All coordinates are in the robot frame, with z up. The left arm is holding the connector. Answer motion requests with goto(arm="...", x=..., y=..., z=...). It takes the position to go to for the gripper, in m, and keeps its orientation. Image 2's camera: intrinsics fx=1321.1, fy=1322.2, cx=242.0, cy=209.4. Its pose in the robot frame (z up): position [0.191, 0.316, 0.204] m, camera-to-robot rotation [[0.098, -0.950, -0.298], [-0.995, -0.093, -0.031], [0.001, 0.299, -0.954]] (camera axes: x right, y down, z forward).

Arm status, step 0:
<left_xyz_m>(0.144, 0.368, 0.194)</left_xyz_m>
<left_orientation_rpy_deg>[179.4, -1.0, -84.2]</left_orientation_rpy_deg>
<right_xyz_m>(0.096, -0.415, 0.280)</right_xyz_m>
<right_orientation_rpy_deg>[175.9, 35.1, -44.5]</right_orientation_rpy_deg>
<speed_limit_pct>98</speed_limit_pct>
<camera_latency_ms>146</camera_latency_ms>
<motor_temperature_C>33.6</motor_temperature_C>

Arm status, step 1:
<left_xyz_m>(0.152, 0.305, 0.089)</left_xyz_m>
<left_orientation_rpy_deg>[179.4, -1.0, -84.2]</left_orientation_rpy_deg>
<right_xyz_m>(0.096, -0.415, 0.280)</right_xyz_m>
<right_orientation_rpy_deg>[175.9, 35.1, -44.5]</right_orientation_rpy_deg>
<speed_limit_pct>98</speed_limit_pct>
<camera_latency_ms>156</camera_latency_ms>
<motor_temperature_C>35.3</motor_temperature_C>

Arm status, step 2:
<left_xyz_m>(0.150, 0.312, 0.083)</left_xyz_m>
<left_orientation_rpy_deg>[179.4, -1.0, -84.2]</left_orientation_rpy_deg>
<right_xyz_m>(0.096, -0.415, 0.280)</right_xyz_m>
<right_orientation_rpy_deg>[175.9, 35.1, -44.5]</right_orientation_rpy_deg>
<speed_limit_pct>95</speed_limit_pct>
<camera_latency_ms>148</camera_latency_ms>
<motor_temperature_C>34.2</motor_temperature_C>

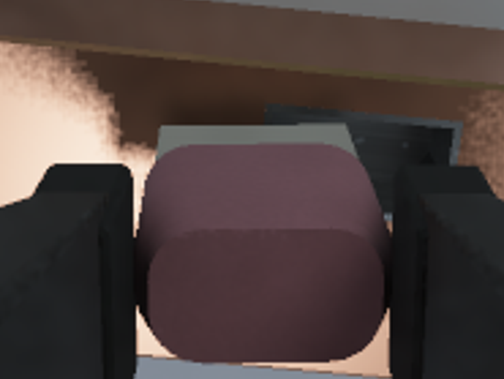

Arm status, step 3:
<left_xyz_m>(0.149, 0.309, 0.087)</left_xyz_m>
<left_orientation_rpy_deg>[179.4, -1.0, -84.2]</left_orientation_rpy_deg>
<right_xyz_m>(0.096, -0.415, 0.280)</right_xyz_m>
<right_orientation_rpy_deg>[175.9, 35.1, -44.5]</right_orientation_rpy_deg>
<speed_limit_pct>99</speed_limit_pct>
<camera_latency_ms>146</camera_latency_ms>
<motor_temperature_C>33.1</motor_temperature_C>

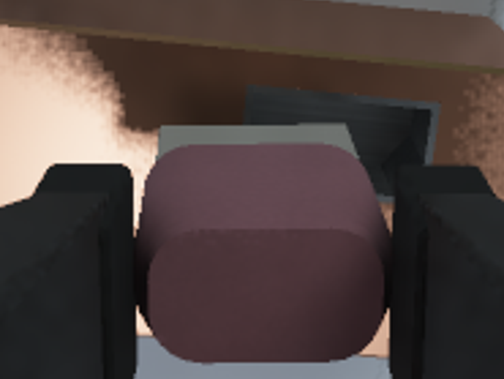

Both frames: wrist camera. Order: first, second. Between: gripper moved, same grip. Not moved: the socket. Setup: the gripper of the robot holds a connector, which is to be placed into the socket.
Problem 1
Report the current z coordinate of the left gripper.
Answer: 0.087
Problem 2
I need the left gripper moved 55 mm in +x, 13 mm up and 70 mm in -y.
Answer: goto(arm="left", x=0.204, y=0.239, z=0.100)
